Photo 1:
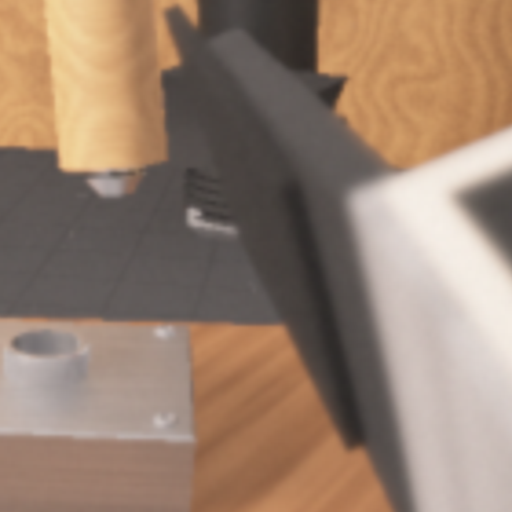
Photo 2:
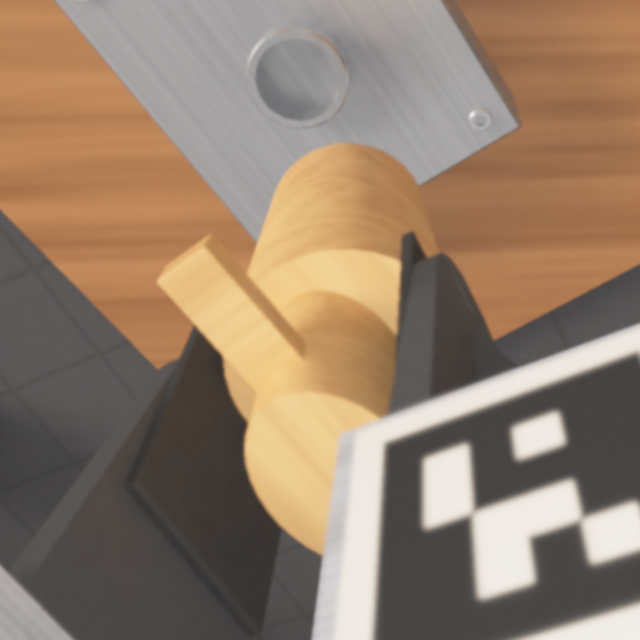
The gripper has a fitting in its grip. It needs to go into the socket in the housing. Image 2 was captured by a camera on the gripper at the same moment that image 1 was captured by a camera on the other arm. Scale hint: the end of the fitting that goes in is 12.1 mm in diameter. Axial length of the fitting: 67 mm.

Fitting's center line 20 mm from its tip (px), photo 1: (107, 89)
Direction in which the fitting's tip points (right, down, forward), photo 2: [-0.08, -0.34, 0.94]
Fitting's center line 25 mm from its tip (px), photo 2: (347, 269)
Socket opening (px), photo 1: (46, 342)
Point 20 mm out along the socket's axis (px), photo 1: (46, 246)
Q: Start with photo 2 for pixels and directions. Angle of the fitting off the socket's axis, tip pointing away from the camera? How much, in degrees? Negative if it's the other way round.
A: 10
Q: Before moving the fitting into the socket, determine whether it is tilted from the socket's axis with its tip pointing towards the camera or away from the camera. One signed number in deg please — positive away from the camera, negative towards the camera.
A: 10
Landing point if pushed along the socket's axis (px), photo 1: (113, 337)
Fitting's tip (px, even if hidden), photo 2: (349, 207)
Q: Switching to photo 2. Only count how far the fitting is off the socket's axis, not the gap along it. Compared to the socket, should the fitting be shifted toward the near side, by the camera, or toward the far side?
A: Toward the near side, 5 mm.
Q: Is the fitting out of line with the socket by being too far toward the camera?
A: No
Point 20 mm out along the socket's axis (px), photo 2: (280, 121)
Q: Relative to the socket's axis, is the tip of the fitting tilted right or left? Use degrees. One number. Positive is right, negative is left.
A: -1
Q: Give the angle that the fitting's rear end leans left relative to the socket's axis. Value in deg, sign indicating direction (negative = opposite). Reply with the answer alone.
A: -1
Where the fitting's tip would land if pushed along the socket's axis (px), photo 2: (362, 132)
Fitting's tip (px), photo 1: (116, 193)
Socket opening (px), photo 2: (297, 80)
